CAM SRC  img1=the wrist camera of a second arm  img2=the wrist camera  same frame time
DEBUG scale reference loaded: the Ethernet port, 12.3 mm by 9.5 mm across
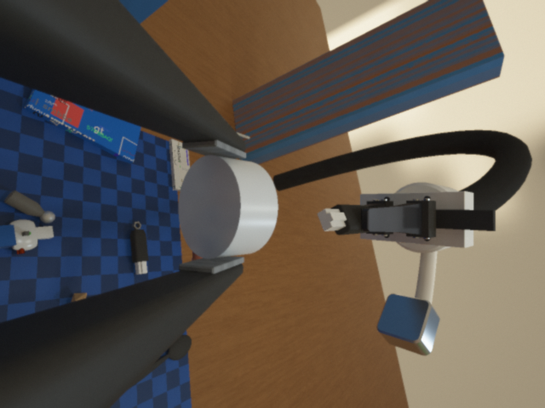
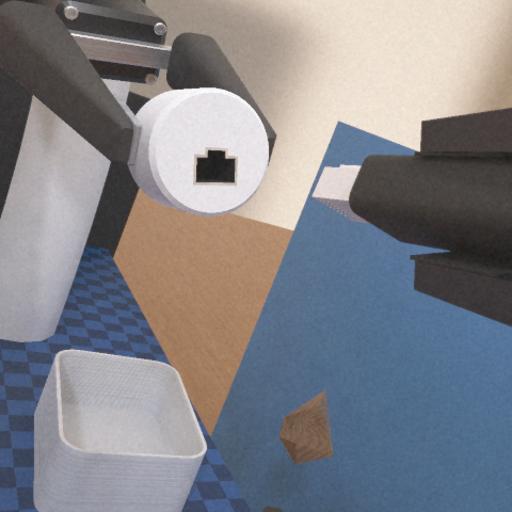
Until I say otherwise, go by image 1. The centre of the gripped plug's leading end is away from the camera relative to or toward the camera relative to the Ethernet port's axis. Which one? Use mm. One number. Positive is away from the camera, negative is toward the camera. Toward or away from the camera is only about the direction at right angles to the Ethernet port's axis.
0.3

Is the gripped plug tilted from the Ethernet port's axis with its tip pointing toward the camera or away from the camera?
Away

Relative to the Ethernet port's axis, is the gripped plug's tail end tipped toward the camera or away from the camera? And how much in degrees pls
2° toward

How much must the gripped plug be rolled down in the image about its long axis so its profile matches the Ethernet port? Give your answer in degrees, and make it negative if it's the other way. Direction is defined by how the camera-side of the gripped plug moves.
26

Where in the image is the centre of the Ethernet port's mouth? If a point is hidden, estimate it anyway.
[237, 206]

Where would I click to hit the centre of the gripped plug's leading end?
[324, 220]

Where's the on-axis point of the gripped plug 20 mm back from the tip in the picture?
[342, 219]

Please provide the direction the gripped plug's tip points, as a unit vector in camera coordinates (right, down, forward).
[-0.71, -0.03, -0.70]

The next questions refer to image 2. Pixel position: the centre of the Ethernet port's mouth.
[216, 170]

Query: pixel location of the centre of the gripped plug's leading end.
[338, 194]

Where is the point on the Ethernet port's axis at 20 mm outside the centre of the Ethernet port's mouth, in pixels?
[249, 175]

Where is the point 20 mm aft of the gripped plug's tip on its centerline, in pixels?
[406, 201]

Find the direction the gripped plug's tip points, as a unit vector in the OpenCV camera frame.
[-0.66, -0.08, 0.75]

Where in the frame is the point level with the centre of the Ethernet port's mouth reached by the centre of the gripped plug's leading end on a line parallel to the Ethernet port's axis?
[194, 170]

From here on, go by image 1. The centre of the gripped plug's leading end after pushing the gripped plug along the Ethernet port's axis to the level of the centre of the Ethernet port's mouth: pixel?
[237, 221]

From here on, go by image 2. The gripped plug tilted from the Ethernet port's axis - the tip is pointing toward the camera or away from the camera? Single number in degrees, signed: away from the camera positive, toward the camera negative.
0

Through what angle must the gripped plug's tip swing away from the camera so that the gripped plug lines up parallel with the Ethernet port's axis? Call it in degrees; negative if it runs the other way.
0
